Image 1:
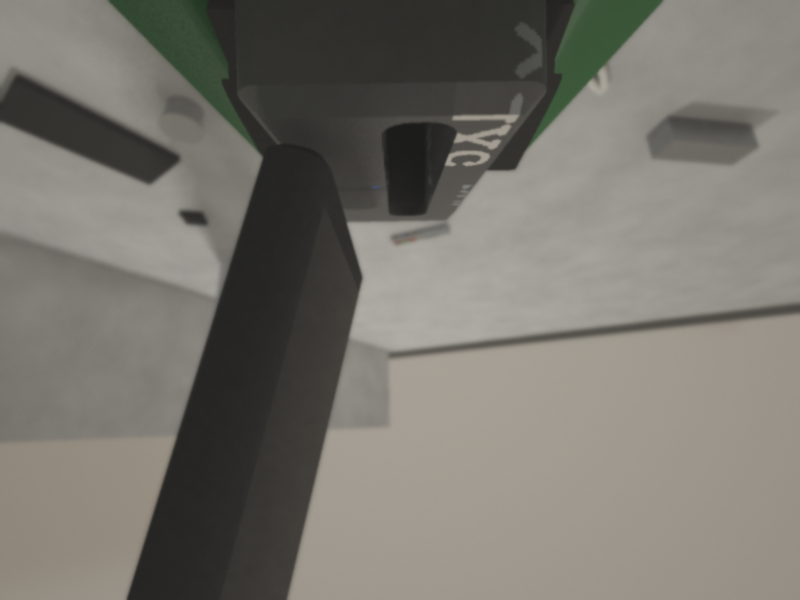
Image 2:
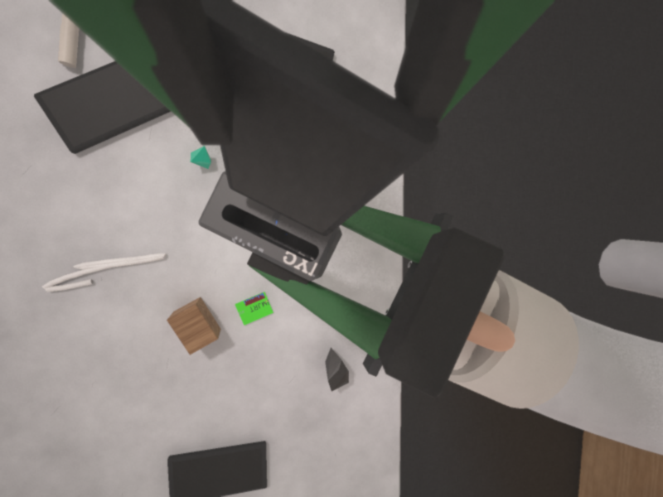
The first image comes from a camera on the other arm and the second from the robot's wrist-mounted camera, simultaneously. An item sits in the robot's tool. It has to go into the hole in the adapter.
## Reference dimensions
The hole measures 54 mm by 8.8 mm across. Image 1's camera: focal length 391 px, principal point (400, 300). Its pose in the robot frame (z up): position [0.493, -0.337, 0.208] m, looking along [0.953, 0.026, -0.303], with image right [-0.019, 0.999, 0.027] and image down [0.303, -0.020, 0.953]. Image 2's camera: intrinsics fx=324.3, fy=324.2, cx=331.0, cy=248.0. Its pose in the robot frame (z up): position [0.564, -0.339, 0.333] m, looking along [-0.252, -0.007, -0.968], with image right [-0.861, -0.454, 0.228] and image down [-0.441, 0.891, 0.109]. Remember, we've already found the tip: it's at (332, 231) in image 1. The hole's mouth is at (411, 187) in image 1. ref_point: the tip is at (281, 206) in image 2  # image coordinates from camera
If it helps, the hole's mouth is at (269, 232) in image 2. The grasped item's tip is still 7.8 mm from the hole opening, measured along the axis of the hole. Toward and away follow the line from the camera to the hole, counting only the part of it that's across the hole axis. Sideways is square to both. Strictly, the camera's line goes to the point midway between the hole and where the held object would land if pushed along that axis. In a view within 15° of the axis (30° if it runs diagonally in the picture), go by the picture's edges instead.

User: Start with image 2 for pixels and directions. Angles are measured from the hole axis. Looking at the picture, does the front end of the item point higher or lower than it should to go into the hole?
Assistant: lower
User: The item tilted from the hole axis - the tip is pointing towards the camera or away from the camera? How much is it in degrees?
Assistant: away, 12.7°
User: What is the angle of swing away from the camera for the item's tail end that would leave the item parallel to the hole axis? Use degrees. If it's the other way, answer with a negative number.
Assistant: 12.7
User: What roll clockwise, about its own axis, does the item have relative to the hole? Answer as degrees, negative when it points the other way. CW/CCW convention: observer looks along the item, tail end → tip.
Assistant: -0.9
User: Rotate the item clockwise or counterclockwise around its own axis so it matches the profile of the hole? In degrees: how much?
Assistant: clockwise, 0.9°
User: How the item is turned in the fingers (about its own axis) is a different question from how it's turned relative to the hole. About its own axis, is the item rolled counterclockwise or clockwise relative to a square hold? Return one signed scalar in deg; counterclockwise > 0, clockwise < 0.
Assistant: -27.1
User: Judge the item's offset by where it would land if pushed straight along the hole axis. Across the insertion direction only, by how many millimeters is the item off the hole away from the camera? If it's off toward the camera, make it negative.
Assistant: -1.2 mm
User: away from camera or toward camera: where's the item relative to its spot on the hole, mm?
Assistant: toward camera, 1.2 mm
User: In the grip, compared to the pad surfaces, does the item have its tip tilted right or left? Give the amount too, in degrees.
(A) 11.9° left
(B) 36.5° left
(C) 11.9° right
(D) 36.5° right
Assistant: A
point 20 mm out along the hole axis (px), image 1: (413, 300)
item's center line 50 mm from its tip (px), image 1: (251, 547)
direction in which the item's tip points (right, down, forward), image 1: [0.20, -0.96, 0.20]
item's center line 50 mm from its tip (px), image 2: (294, 166)
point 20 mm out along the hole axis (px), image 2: (258, 228)
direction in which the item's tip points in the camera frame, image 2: [-0.23, 0.14, 0.96]
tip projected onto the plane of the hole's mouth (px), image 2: (285, 209)
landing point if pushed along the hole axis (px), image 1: (331, 186)
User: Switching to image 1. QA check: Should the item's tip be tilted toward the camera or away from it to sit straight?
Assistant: The tip should be tilted 12.5° toward the camera.
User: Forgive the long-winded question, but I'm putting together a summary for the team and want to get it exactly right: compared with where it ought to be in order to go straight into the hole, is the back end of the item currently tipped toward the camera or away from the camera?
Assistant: Toward
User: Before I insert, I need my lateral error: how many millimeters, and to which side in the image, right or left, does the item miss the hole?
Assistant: 13.9 mm, left
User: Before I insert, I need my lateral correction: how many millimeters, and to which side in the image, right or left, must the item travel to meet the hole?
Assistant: 13.9 mm, right
